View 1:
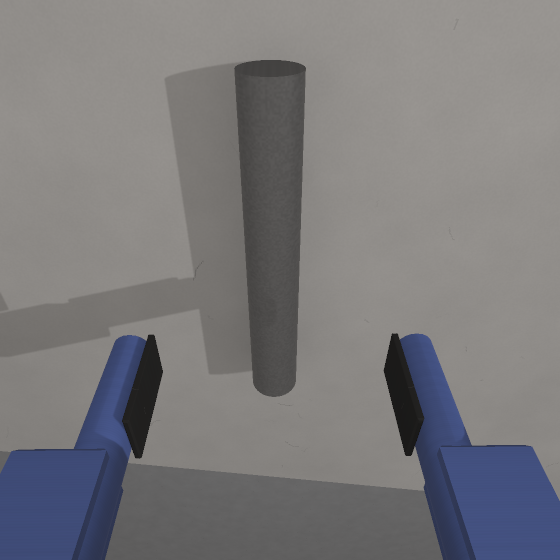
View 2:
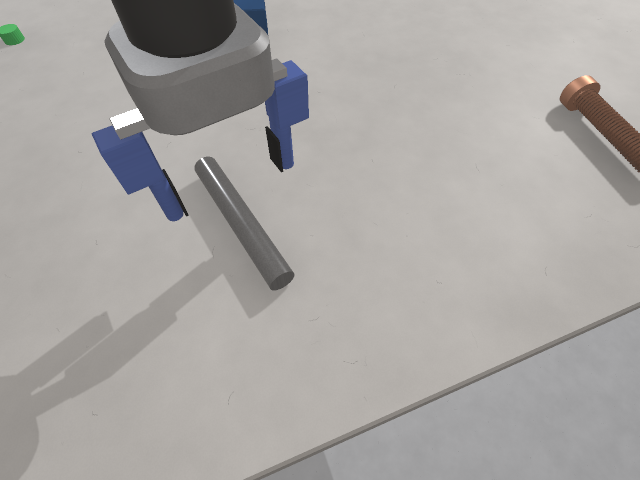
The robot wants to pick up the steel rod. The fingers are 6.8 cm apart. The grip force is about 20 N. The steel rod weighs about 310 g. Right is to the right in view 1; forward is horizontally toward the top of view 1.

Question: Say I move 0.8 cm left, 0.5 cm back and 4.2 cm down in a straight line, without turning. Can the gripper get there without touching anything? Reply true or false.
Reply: true
